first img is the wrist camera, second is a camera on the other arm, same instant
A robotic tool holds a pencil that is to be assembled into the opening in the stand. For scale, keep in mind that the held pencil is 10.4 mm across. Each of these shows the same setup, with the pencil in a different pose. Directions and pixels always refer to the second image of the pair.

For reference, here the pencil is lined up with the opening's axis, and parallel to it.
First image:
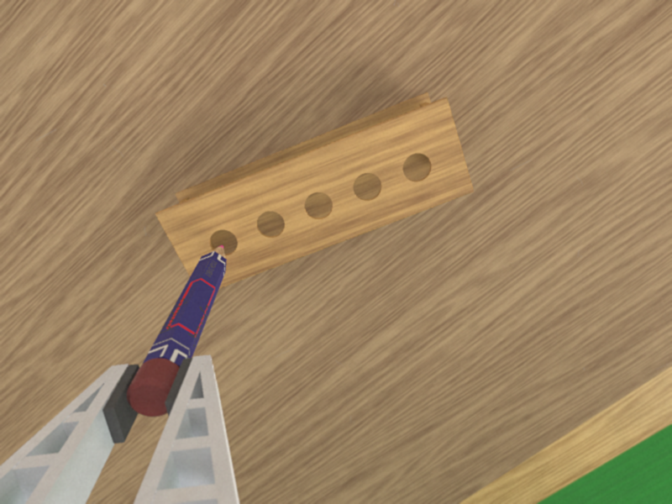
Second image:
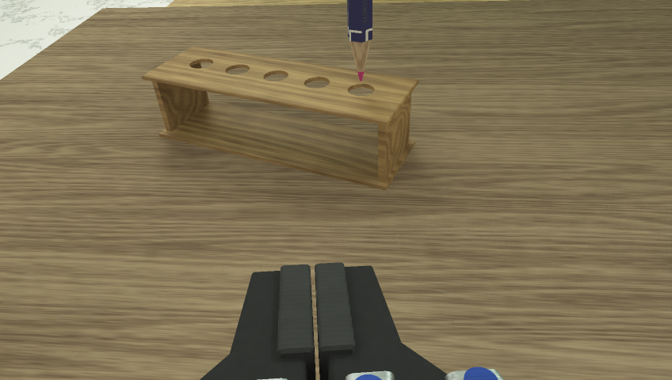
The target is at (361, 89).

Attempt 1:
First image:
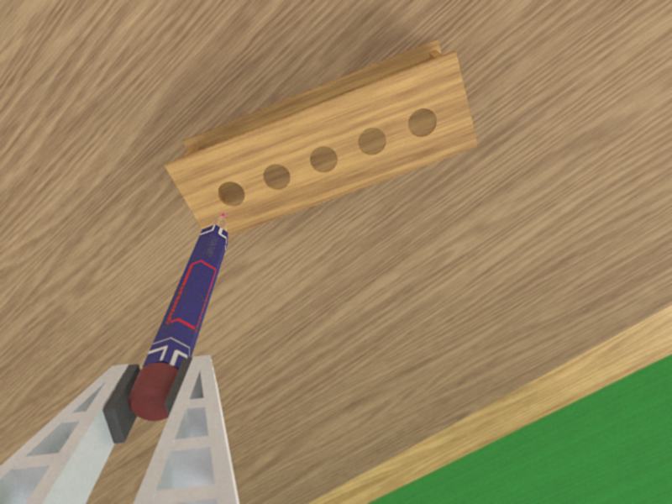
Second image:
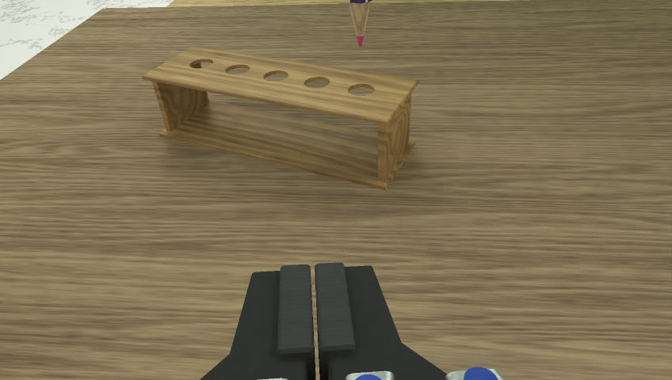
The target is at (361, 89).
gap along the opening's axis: 18.9 mm

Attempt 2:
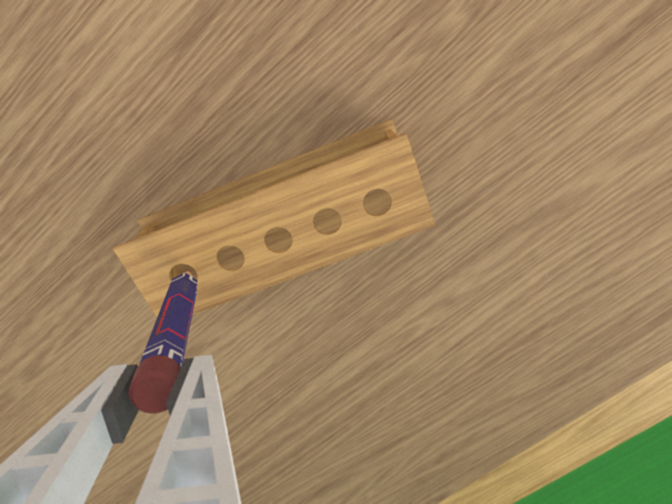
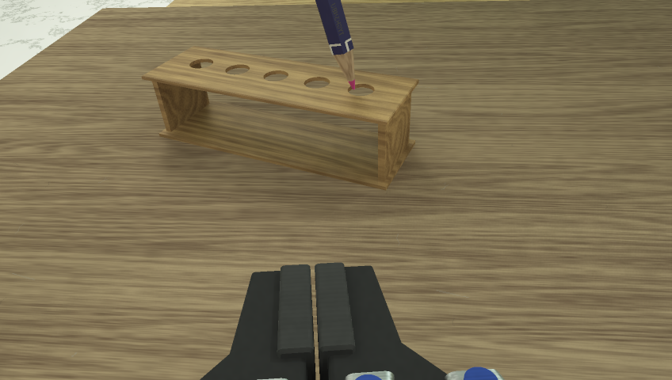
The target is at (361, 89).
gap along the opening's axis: 0.3 mm

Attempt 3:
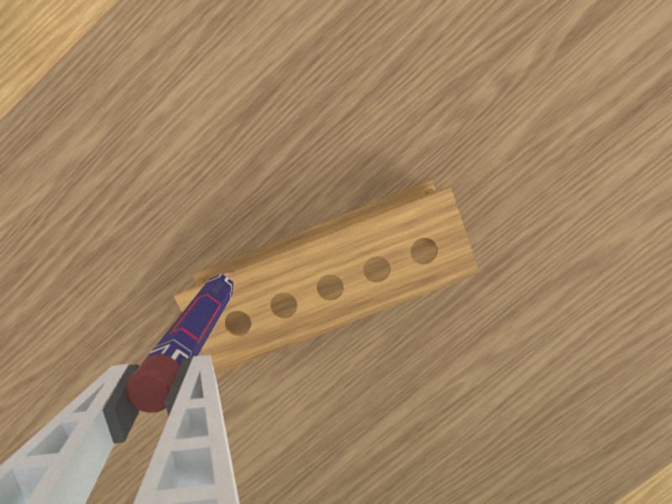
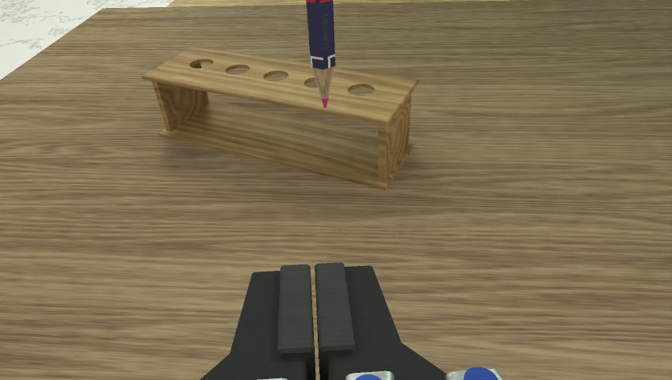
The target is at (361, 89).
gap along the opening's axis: 1.3 mm

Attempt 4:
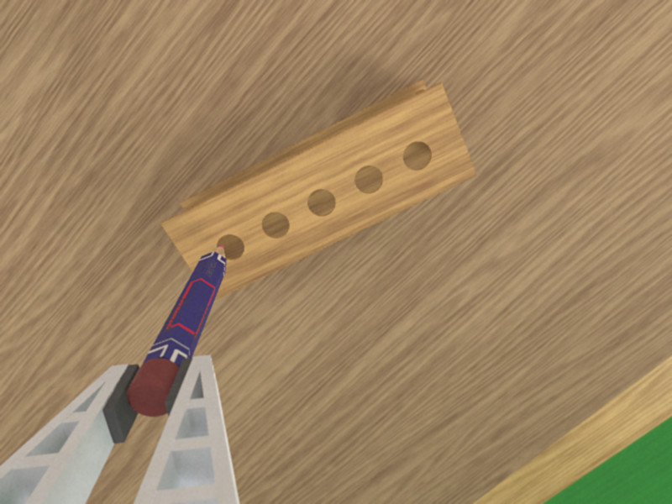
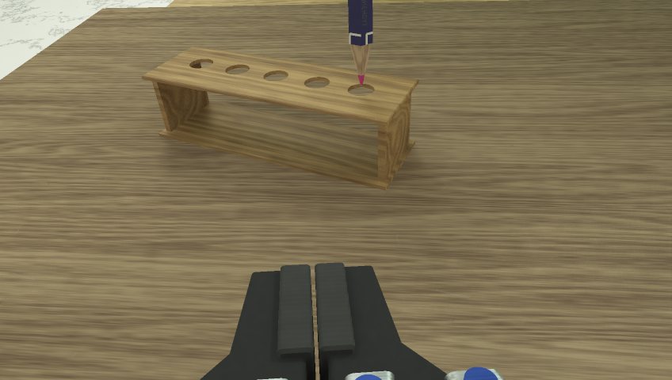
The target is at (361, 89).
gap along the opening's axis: 4.2 mm
